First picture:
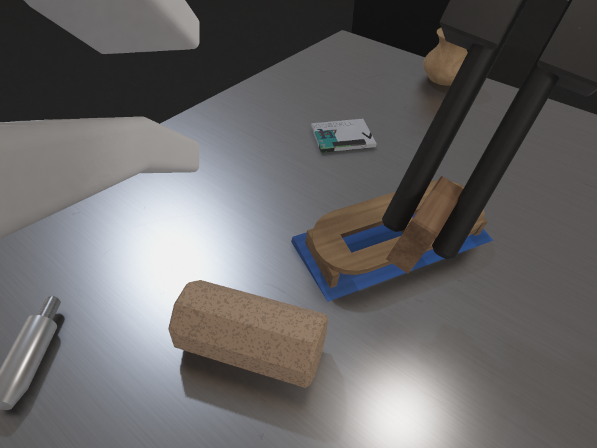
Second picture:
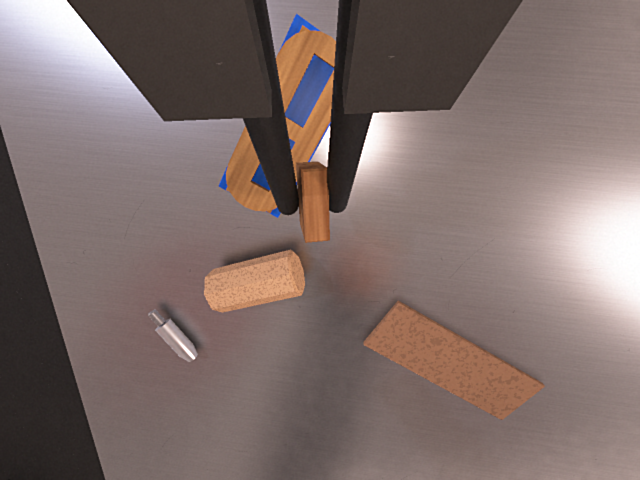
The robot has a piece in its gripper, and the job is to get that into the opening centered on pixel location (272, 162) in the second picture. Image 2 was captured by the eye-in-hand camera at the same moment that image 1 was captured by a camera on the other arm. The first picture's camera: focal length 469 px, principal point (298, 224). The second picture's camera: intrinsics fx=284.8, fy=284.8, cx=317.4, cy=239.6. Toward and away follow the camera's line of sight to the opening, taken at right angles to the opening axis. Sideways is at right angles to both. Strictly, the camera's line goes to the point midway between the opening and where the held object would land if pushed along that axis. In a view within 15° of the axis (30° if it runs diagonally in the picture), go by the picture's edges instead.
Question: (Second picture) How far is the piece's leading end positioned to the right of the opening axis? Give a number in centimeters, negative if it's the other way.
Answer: 1.69
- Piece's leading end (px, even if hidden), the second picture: (308, 193)
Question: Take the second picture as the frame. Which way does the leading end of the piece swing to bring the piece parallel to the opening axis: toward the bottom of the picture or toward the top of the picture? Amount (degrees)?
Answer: Up, 4°
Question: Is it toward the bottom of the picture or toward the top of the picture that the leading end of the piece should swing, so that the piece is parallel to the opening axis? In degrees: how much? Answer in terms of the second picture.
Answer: Up, 4°
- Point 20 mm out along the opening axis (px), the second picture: (266, 171)
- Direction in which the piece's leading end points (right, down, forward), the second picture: [-0.15, -0.35, 0.92]
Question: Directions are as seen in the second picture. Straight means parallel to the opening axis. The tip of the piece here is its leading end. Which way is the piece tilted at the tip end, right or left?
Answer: Left
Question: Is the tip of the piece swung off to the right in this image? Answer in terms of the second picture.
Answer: No.
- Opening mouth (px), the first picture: (374, 234)
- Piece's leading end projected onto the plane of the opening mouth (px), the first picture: (398, 270)
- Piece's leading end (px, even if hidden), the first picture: (410, 244)
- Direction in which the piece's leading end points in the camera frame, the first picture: [-0.21, 0.59, 0.78]
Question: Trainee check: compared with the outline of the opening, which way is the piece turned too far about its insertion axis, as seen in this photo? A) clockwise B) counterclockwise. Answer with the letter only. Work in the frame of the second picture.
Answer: B
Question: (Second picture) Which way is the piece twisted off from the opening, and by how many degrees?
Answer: Counterclockwise, 33°
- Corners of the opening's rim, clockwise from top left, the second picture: (275, 130), (295, 142), (268, 192), (250, 181)
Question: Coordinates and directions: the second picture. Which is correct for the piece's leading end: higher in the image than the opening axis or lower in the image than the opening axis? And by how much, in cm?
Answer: Lower, 0.99 cm
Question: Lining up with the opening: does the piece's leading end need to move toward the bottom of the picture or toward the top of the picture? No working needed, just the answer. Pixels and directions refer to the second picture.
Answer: Up
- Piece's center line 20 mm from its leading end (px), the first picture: (434, 210)
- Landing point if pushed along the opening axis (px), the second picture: (308, 183)
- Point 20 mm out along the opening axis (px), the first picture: (384, 202)
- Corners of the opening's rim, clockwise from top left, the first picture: (340, 234), (395, 216), (407, 233), (351, 252)
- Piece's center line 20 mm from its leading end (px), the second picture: (314, 204)
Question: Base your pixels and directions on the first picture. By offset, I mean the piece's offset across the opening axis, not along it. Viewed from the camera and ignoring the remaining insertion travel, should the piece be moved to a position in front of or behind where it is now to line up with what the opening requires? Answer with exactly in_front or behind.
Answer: behind
